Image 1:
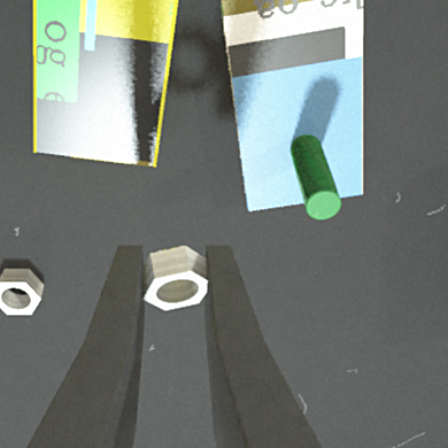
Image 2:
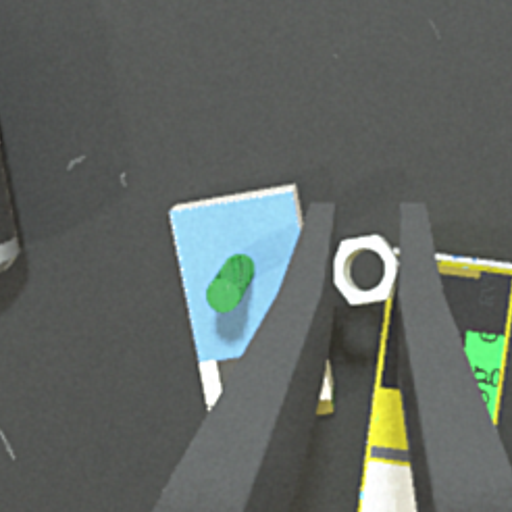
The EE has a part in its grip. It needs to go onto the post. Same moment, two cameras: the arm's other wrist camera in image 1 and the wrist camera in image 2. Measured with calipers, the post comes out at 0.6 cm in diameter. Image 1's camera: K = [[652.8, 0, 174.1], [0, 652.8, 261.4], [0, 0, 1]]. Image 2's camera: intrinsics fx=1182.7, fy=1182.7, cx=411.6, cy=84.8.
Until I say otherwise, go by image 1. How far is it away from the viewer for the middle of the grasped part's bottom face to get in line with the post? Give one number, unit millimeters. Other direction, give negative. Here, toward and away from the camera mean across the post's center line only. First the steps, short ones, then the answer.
Image 1: leading end at (172, 265), post at (323, 205)
Image 2: leading end at (370, 270), post at (222, 295)
Let g be the gap along the axis, d the offset away from image 1's camera, and s the offset to the right in image 1
s ≈ -25.5 mm
In image 1 it looks 1.7 mm out along the axis: 0.59 g + 0.79 d + 0.16 s = 1.7
In image 2 it looks -15.2 mm out along the axis: 0.29 g - 0.7 d + 0.65 s = -15.2
Solving: g = 8.0 mm, d = 1.3 mm
Answer: -1.3

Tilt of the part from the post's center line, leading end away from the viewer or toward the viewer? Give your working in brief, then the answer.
If it were straight, the part would be seen about 39° from end-on
It's seen about 56° from end-on
Its back end leans 56 - 39 = 17° away from the viewer, so its leading end points toward the viewer
Answer: toward

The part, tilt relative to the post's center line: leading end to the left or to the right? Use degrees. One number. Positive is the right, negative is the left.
-6
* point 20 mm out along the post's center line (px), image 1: (348, 285)
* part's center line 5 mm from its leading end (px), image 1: (177, 290)
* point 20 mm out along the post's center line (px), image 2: (201, 330)
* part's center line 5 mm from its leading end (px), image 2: (364, 269)
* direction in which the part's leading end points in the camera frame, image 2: [0.16, 0.20, 0.97]
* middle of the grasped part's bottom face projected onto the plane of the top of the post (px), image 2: (372, 259)
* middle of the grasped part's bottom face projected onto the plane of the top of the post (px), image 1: (172, 235)

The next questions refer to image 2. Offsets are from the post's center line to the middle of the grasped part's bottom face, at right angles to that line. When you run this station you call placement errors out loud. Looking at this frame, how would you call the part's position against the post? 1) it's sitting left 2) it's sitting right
2

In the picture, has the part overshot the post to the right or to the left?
It has overshot to the right.
